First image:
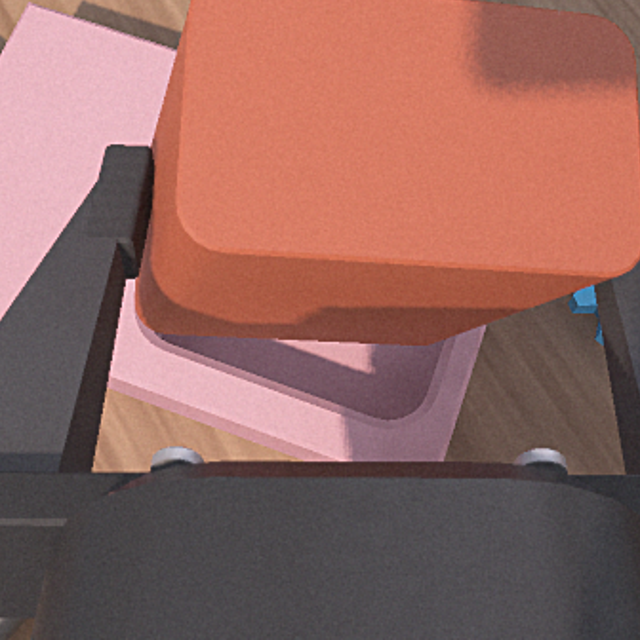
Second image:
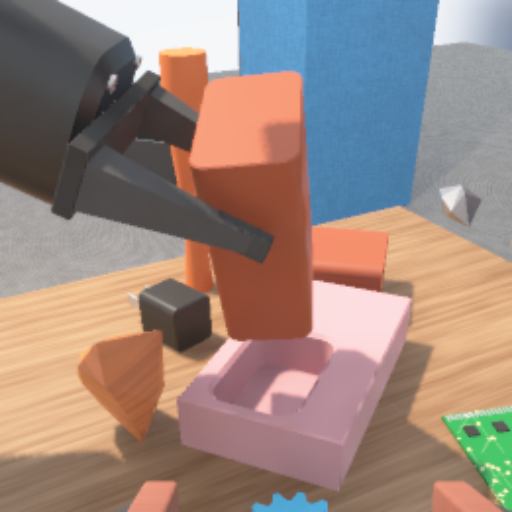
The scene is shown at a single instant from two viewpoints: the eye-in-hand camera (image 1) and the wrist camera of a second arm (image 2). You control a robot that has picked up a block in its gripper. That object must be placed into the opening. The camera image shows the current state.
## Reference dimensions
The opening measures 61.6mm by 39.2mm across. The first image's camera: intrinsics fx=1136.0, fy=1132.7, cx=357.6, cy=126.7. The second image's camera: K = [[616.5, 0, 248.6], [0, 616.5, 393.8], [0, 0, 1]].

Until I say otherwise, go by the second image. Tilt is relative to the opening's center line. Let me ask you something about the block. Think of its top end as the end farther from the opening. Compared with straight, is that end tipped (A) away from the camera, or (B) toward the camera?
B

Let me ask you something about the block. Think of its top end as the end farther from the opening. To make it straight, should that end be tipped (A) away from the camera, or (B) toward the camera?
A

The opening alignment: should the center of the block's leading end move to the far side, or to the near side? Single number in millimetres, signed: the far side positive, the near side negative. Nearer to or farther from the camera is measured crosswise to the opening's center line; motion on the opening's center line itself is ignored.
0.6

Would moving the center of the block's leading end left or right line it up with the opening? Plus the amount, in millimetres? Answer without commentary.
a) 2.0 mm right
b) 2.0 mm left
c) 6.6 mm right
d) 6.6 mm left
a

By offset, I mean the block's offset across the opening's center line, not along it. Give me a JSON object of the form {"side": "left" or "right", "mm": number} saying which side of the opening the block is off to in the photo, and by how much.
{"side": "left", "mm": 2.0}

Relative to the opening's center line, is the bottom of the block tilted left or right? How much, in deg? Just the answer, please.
right, 5.9°

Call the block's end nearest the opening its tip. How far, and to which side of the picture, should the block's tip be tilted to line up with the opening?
5.9° to the left

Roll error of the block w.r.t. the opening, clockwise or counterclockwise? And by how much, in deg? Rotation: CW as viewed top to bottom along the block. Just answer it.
counterclockwise, 19.3°

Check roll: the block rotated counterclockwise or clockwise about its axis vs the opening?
counterclockwise
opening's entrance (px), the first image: (304, 289)
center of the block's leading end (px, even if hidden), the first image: (298, 245)
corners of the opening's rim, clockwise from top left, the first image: (203, 160), (474, 252), (415, 430), (130, 328)
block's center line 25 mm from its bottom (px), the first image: (330, 215)
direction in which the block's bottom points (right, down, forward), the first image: [-0.24, 0.29, 0.93]
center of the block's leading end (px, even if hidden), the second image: (272, 290)
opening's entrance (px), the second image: (276, 365)
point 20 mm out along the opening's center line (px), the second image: (276, 327)
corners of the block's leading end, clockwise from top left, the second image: (238, 250), (311, 245), (311, 338), (227, 341)
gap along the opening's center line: 37.7 mm
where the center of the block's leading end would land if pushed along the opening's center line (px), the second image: (271, 366)
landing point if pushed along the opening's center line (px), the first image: (307, 298)
